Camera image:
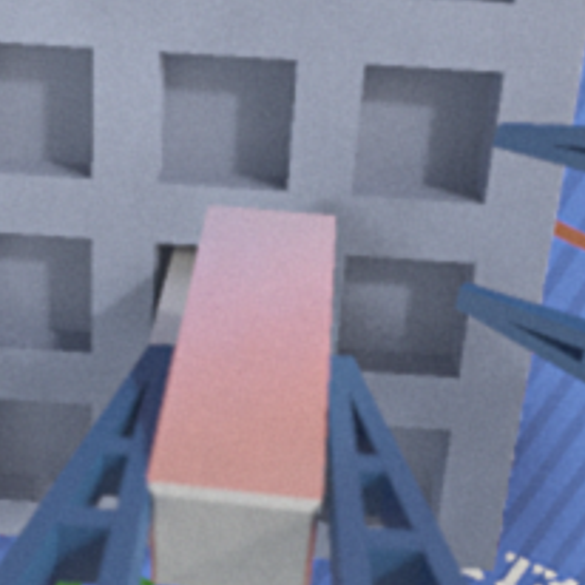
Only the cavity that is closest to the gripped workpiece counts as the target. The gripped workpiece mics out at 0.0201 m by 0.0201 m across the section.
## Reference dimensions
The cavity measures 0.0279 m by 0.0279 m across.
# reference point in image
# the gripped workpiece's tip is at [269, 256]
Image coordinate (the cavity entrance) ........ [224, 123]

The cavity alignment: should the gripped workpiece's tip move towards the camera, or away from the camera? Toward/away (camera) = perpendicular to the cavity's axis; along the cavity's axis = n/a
towards
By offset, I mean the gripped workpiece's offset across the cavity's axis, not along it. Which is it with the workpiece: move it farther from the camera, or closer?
Move it closer to the camera, 9.1 mm.
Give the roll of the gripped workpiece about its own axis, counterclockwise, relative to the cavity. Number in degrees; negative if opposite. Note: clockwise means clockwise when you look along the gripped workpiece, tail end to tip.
0.0
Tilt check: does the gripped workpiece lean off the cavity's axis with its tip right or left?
right
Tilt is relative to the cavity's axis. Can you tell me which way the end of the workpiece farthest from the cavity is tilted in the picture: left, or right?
Left
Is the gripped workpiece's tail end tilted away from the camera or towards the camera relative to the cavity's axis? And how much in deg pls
away, 17.5°
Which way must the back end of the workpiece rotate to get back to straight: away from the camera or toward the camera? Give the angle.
Toward the camera, 17.5°
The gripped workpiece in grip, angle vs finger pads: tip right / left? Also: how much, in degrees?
right, 2.9°
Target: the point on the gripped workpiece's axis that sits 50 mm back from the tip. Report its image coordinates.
[235, 508]
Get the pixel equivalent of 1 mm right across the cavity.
4.9
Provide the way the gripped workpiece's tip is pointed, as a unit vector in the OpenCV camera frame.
[0.11, -0.61, 0.79]
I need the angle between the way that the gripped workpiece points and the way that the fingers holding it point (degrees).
12.8°
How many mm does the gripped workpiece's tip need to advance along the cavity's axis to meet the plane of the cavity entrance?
Hard to tell when looking along the axis: probably 30 to 51 mm. A look from the side would help.
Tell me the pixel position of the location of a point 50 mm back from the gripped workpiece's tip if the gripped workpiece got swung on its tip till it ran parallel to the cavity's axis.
[263, 415]
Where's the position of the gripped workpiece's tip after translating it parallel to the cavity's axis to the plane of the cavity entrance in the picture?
[271, 171]
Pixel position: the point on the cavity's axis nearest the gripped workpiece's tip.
[209, 196]
